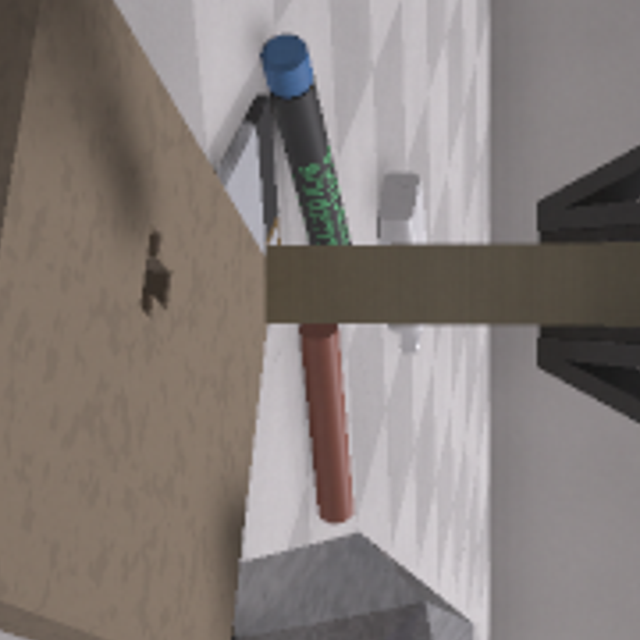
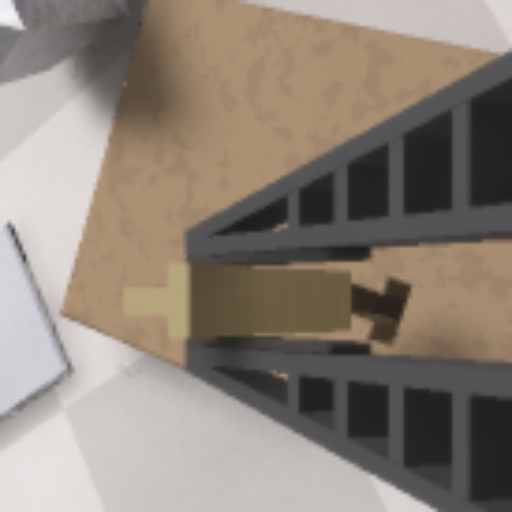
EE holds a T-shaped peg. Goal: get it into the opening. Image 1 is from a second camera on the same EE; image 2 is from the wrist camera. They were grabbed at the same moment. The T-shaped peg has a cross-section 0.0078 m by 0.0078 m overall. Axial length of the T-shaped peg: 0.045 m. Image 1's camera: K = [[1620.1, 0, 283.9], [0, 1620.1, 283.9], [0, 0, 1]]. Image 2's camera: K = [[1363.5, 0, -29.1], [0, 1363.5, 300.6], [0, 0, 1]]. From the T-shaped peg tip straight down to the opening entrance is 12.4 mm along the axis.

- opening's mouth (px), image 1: [158, 276]
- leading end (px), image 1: [277, 284]
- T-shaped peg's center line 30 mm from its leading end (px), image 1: [571, 284]
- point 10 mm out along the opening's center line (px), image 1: [252, 281]
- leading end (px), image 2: [322, 301]
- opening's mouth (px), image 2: [373, 306]
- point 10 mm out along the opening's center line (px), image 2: [336, 303]
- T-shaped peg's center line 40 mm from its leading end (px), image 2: [178, 301]
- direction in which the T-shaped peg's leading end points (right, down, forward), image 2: [0.60, 0.00, 0.80]
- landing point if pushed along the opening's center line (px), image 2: [368, 305]
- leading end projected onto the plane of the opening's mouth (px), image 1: [160, 278]
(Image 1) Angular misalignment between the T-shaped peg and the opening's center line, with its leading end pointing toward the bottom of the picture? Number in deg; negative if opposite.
2.6
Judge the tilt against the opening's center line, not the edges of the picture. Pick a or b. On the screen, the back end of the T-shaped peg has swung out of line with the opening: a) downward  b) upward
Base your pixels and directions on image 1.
b
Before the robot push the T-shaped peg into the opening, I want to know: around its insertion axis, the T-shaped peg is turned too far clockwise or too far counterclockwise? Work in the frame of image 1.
Too far counterclockwise
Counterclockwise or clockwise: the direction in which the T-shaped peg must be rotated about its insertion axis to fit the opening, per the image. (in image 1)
clockwise
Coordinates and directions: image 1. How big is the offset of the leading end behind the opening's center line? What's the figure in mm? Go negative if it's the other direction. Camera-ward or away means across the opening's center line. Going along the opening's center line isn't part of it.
0.7
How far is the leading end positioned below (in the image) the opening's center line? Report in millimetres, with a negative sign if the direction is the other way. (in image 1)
0.2
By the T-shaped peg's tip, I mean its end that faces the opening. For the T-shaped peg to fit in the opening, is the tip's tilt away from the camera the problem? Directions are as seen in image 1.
Yes
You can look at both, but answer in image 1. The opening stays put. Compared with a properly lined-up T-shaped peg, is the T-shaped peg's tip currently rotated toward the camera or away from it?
The tip is rotated 7.4° away from the camera.
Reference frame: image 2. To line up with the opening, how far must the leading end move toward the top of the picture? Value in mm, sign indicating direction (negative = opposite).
-0.1
